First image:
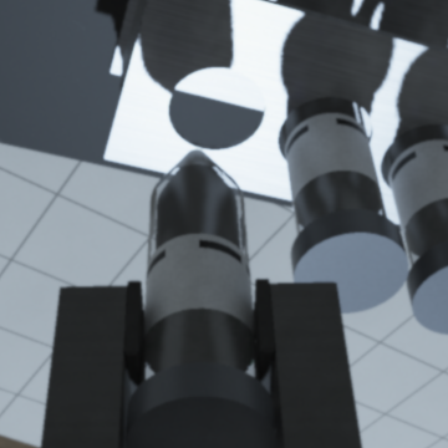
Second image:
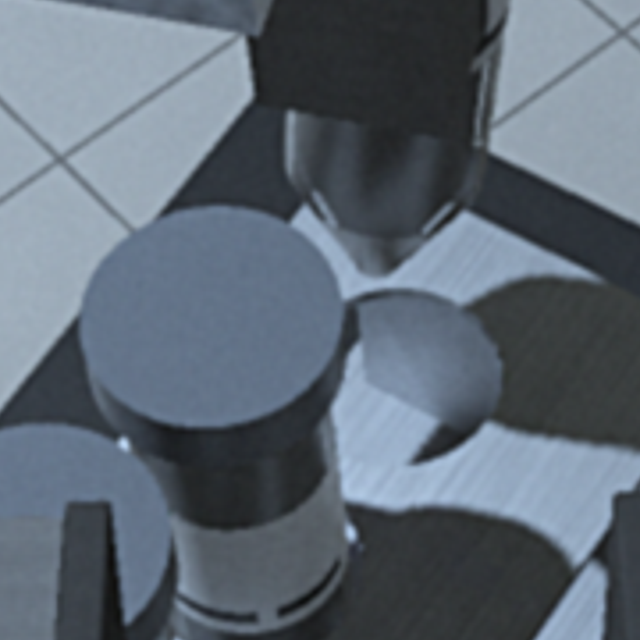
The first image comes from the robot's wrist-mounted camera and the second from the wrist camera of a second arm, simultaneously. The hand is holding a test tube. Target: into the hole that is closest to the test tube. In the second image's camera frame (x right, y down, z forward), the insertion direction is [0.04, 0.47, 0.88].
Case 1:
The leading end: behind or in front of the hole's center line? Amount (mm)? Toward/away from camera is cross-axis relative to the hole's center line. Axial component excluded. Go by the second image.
5.3 mm behind

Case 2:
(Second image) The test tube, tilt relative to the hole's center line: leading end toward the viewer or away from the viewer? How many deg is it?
1.3° away

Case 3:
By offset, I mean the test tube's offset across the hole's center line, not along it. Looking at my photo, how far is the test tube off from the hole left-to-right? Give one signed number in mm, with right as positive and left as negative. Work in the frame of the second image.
-1.0 mm
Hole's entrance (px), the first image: (216, 111)
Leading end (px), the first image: (196, 158)
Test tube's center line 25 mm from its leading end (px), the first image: (197, 231)
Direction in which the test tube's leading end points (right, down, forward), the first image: [-0.02, -0.68, 0.73]
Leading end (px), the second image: (376, 258)
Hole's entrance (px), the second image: (395, 376)
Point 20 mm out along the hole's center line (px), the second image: (386, 257)
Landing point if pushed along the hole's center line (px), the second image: (382, 332)
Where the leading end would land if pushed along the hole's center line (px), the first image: (195, 121)

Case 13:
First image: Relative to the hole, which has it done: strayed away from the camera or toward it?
away

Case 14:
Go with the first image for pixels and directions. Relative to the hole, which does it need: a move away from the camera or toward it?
toward
